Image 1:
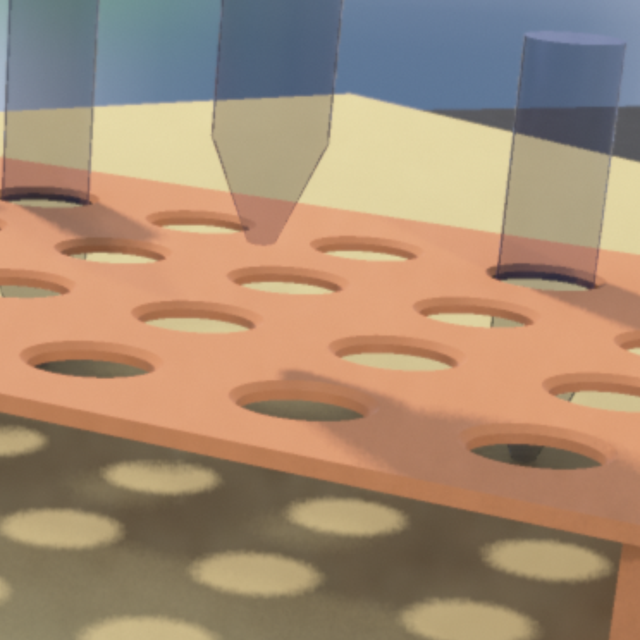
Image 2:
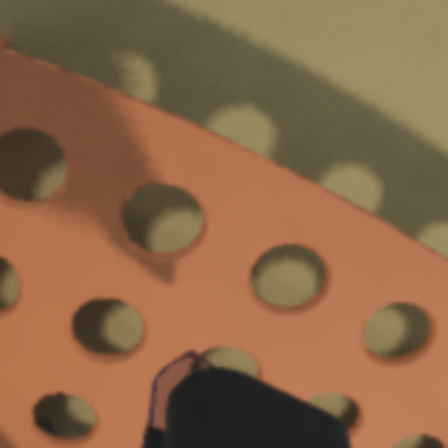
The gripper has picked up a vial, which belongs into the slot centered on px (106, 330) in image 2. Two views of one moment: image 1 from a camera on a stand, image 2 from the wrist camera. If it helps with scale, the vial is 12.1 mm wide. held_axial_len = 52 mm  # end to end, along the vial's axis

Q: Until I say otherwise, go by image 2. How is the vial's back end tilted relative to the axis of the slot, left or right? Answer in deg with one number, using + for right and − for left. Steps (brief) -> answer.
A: Tip at [191, 357]
10 mm back along its center line: [190, 390]
If it were straight, that would be at [191, 395]
The difference has a component of 1.3 px left
At about 6.5 px/mm, that's 1.3 / 6.5 = 0.2 mm
Its back end leans asin(0.2 / 10) = 1° that way, so its tip points right
Answer: -1
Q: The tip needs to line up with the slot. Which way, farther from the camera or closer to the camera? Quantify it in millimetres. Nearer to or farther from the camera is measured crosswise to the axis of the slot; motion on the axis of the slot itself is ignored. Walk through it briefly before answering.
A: Image 2: tip at [191, 357], slot at [106, 330]
Image 1: tip at [261, 241], slot at [397, 352]
Let g be the gap along the axis, d the offset away from image 2's camera, and s the offset to the right in image 2
s ≈ 15.1 mm
In image 2 it looks 1.9 mm out along the axis: 0.56 g + 0.82 d - 0.09 s = 1.9
In image 1 it looks 10.3 mm out along the axis: 0.97 g + 0.24 d + 0.01 s = 10.3
Solving: g = 11.4 mm, d = -3.8 mm
Answer: 3.8 mm farther
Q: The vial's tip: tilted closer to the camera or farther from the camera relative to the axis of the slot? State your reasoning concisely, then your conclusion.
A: If it were straight, the vial would be seen about 36° from end-on
It's seen about 30° from end-on
Its back end leans 36 - 30 = 6° closer to the camera, so its tip points farther from the camera
Answer: farther
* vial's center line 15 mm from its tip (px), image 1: [273, 98]
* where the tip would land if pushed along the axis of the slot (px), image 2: [191, 320]
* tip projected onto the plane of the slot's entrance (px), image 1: [252, 348]
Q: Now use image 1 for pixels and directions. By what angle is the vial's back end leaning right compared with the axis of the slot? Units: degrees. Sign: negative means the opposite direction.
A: 1
